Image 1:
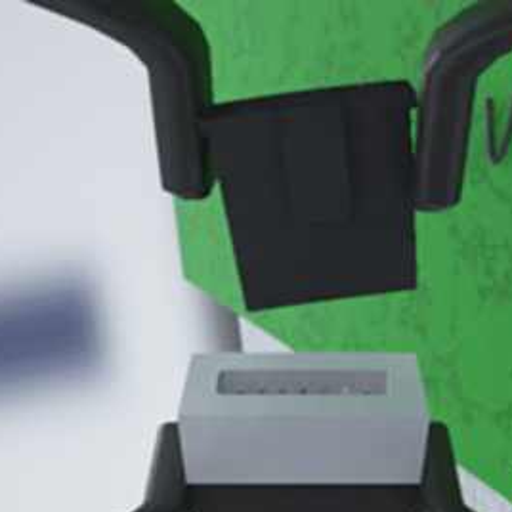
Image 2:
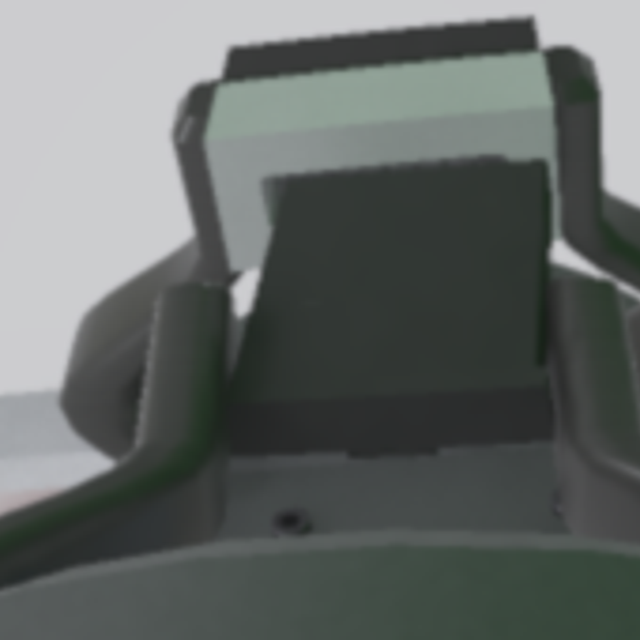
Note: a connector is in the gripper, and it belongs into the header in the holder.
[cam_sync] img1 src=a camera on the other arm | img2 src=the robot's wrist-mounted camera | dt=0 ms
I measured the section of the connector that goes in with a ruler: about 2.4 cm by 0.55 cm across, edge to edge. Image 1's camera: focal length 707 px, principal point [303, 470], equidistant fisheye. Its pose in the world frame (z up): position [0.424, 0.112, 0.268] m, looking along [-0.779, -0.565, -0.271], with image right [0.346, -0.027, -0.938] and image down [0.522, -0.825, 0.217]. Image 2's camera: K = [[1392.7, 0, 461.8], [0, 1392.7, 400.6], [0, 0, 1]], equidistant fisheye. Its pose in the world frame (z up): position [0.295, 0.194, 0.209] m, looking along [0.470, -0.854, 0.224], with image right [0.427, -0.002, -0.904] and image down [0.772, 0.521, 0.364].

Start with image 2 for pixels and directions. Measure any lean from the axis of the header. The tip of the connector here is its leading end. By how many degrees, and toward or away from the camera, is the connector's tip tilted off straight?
7.2 degrees, toward the camera.
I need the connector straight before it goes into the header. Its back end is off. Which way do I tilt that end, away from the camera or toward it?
Toward the camera.
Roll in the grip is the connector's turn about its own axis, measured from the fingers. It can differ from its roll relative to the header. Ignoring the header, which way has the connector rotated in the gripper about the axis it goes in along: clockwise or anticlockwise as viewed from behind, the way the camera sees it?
anticlockwise
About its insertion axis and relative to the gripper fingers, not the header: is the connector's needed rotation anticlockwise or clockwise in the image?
clockwise
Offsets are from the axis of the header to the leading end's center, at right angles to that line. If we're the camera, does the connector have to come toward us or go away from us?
away from us
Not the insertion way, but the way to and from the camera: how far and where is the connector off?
6.5 mm too close to the camera
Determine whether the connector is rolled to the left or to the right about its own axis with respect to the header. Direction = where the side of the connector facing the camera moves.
Left
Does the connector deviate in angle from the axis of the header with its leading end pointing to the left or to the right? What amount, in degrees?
Right, 6.2°
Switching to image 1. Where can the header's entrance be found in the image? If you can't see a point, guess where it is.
[303, 381]
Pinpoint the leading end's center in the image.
[330, 290]
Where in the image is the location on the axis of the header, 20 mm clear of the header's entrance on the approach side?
[303, 252]
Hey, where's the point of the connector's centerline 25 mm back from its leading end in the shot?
[309, 125]
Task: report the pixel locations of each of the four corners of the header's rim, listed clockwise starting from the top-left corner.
[219, 370], [387, 370], [391, 394], [214, 394]
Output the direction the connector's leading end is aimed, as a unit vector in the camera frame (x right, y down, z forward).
[0.12, 0.66, 0.74]
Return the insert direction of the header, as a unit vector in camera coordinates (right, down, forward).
[0.00, 0.74, 0.67]
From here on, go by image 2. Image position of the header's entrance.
[386, 191]
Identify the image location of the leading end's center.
[419, 191]
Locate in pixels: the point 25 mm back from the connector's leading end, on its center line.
[387, 388]
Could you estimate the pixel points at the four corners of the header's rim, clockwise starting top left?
[259, 176], [507, 152], [511, 205], [268, 229]
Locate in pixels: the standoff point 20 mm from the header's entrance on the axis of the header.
[384, 305]
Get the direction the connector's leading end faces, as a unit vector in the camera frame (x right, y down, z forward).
[0.07, -0.72, 0.69]
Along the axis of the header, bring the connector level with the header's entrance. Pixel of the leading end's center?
[417, 132]
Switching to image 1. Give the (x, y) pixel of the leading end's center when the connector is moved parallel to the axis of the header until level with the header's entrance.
[328, 358]
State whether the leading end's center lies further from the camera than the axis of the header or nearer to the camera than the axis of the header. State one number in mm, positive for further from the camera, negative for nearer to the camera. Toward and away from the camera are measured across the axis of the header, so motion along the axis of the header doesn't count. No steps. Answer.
6.3
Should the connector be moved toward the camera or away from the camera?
toward the camera
